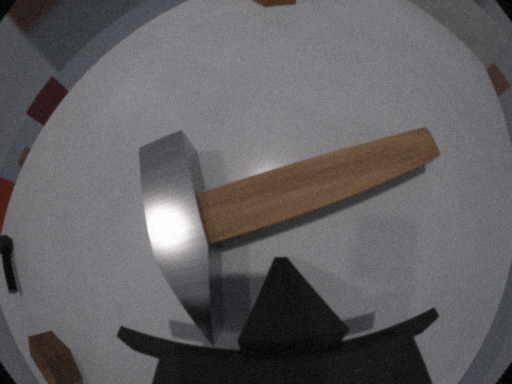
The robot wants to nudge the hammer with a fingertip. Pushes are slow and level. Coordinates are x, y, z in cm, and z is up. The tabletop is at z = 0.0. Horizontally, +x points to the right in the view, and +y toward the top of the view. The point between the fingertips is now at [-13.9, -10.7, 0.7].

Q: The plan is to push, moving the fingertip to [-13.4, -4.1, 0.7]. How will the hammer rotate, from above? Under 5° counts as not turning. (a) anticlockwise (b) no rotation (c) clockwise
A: a

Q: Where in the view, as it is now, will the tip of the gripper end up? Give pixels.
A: [286, 147]

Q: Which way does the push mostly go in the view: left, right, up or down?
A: up

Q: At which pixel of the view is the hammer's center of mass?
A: [198, 215]
